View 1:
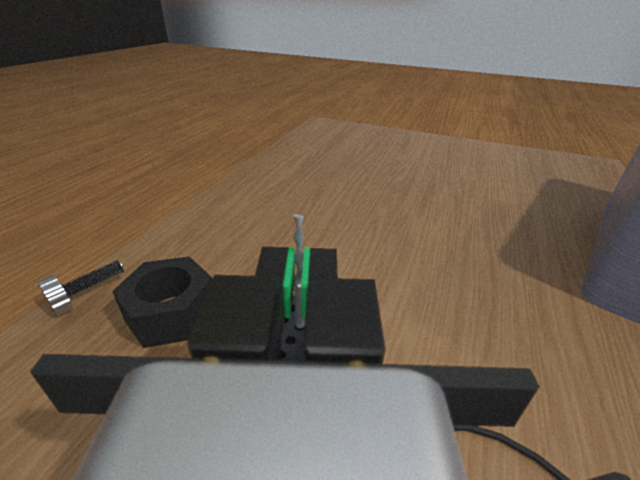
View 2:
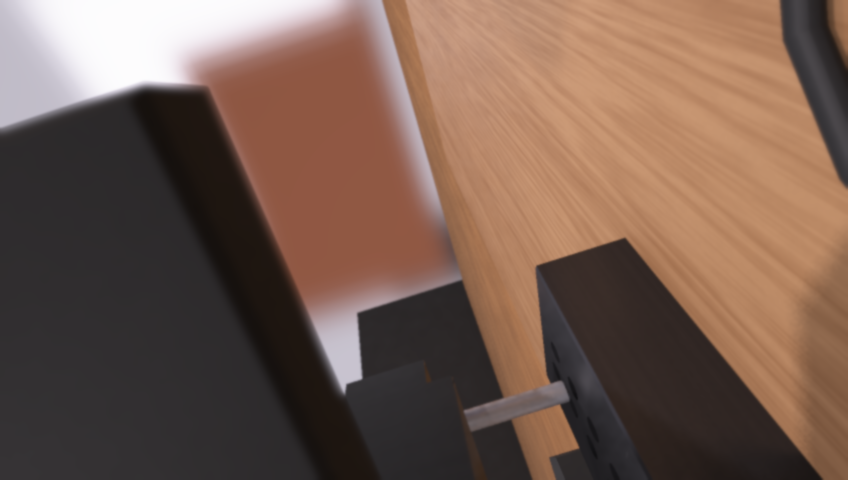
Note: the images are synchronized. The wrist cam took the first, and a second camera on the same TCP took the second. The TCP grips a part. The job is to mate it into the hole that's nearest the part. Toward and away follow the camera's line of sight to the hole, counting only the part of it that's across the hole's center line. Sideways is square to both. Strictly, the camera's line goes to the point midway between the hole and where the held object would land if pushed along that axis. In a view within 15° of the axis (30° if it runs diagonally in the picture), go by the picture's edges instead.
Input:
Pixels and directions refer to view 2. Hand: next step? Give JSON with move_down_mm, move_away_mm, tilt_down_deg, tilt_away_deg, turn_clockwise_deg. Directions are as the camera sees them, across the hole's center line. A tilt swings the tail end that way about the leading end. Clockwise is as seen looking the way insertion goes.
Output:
{"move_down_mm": -0.1, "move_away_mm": 0.2, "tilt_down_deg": 0, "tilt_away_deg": 0, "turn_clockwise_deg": 0}
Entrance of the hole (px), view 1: (299, 326)
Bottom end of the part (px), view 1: (300, 325)
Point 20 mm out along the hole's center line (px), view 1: (299, 292)
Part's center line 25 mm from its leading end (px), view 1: (299, 280)
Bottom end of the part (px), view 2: (566, 390)
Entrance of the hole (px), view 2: (572, 388)
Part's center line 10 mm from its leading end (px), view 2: (515, 406)
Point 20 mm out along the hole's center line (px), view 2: (471, 419)
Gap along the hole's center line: 1 mm
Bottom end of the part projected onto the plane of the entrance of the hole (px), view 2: (573, 388)
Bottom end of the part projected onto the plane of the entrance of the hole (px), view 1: (300, 327)
